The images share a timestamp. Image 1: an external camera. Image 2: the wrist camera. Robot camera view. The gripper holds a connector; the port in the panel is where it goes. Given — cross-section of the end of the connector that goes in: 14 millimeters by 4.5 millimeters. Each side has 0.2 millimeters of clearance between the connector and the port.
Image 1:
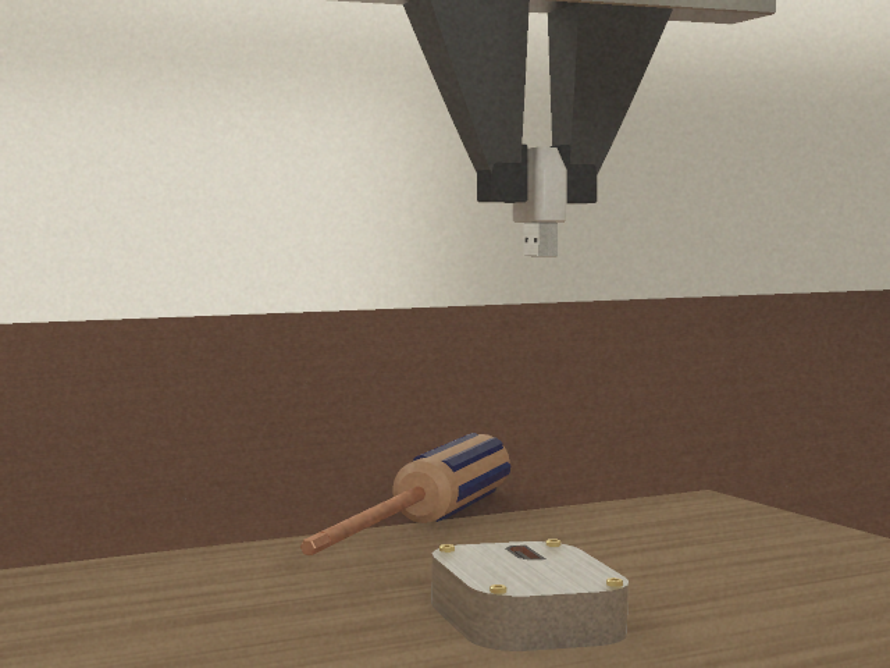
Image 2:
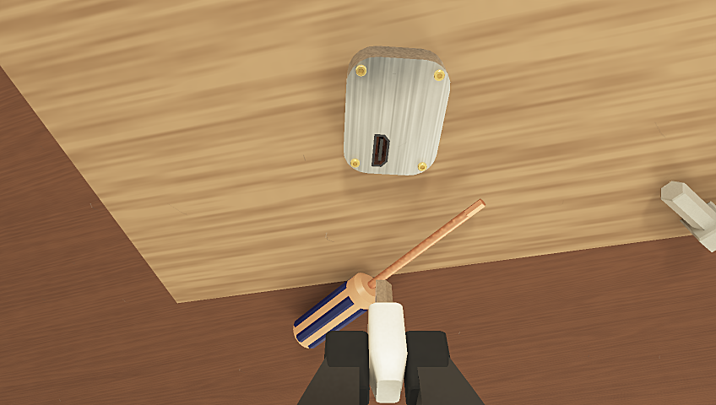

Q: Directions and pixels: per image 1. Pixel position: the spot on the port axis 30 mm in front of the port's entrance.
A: (527, 442)
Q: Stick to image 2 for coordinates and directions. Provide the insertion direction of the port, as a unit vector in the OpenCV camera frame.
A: [0.01, -0.61, 0.79]
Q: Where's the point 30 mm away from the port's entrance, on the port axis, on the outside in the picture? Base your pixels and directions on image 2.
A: (383, 190)
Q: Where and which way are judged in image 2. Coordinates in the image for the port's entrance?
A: (380, 151)
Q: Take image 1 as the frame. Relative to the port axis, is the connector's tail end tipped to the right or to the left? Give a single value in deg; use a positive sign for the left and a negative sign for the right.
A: 1
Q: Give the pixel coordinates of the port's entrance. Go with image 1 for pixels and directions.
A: (523, 552)
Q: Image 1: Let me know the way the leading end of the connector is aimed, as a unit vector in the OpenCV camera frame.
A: [0.00, 1.00, 0.07]
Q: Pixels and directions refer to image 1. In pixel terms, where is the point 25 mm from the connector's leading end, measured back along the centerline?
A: (539, 161)
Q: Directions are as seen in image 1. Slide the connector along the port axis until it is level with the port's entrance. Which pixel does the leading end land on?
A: (529, 551)
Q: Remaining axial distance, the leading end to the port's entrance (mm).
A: 79.6 mm
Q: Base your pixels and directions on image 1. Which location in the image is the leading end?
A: (538, 256)
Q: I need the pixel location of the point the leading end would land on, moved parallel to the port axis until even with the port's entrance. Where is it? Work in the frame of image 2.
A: (375, 153)
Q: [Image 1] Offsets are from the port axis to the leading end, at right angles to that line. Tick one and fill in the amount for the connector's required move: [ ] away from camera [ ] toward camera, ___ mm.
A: Toward camera, 2.0 mm
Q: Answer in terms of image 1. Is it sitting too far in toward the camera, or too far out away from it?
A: Too far out away from it
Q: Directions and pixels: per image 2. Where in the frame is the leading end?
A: (382, 294)
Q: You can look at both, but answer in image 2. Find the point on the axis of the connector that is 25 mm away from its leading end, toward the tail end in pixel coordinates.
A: (387, 377)
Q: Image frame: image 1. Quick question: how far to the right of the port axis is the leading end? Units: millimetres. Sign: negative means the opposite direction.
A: 1.7
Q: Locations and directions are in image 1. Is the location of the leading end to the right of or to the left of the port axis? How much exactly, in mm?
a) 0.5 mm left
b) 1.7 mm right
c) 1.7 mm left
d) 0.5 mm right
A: b
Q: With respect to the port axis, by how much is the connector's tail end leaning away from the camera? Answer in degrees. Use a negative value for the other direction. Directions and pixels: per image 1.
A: 2
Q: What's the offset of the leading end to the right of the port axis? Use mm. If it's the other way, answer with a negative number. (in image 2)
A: -2.4
